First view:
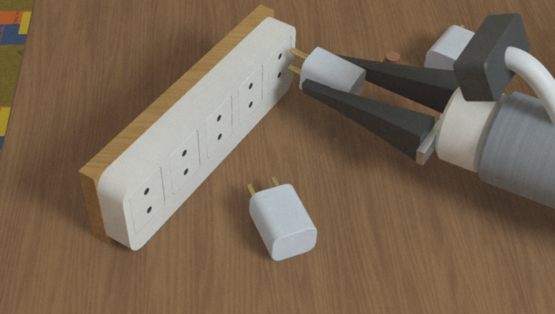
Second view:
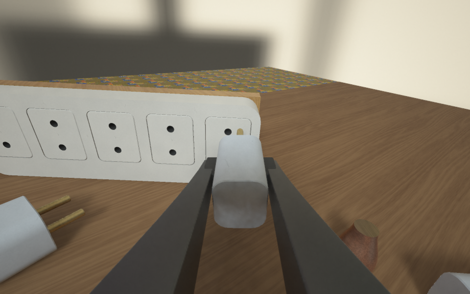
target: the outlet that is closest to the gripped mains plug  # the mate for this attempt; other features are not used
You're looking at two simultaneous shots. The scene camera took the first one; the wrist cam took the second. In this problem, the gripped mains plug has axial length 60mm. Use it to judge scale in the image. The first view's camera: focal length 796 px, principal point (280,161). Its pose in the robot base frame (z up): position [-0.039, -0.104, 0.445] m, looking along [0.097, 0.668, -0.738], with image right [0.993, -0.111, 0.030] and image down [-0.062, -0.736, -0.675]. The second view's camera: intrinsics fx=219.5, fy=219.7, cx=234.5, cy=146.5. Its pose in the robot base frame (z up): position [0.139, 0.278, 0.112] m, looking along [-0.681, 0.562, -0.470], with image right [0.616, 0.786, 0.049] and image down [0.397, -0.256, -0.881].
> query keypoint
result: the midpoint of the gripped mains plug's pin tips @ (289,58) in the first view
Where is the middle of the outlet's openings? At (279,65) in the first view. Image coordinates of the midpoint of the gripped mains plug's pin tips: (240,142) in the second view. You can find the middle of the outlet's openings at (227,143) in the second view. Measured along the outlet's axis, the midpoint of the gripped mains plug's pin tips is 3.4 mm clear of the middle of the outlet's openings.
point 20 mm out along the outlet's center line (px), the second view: (226,157)
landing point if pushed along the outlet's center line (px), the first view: (285,56)
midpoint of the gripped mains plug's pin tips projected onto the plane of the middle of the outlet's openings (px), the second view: (239,140)
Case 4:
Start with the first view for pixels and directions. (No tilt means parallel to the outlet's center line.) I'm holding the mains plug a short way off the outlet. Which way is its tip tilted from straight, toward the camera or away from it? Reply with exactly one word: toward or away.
toward
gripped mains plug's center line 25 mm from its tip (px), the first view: (316,71)
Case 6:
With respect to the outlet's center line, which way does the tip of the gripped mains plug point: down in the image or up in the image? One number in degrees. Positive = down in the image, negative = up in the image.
-3
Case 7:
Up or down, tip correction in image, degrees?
Down 3°
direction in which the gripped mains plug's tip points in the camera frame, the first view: [-0.84, -0.46, 0.29]
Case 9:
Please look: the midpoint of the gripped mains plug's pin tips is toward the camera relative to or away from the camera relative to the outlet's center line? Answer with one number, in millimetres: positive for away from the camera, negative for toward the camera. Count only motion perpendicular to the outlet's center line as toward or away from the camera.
4.2
